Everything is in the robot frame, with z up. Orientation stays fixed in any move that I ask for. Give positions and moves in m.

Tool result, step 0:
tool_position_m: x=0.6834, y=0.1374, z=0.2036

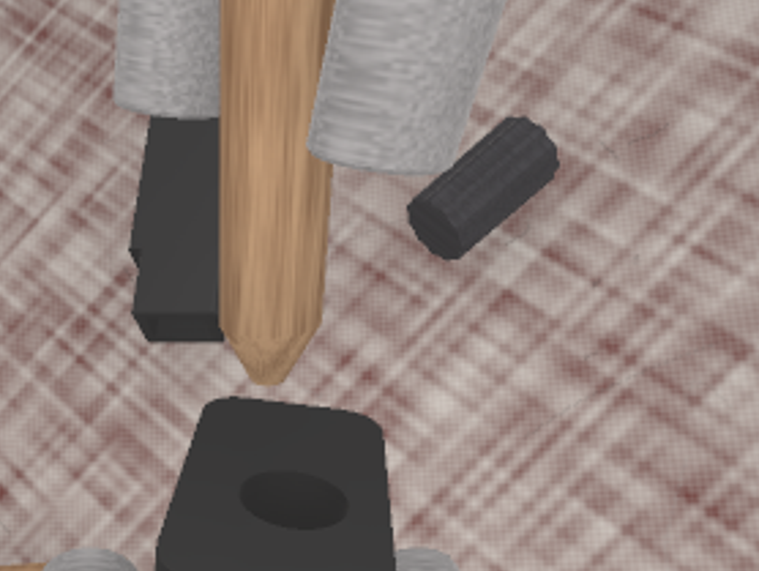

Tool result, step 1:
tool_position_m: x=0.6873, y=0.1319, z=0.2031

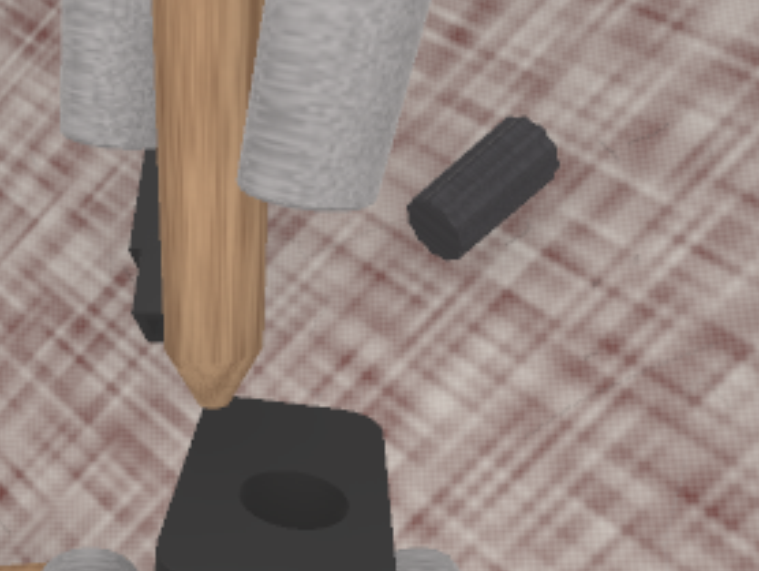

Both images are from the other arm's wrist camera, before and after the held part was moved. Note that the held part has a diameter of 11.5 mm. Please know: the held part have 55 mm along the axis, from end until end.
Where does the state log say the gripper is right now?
x=0.6873, y=0.1319, z=0.2031
